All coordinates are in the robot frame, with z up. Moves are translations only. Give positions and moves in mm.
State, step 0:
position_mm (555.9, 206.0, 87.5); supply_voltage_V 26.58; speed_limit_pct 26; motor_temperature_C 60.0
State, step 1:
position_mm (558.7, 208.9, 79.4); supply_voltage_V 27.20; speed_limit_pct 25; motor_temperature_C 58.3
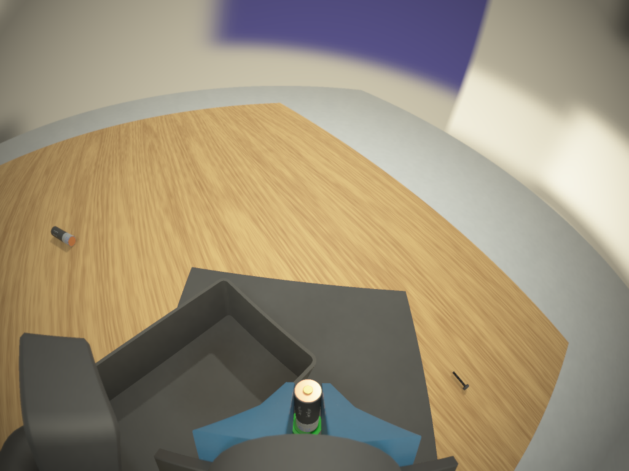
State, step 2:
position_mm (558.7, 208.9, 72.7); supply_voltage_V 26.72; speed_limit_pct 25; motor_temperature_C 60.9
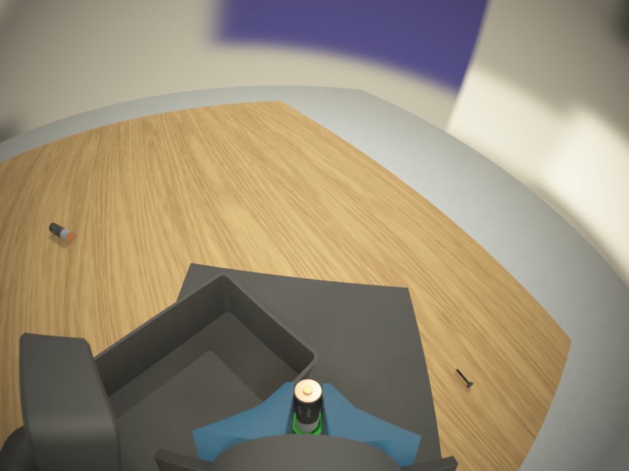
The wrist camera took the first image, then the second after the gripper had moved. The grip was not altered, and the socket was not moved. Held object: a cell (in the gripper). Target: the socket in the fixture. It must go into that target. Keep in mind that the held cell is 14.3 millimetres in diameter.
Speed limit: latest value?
25%
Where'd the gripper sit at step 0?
(555.9, 206.0, 87.5)
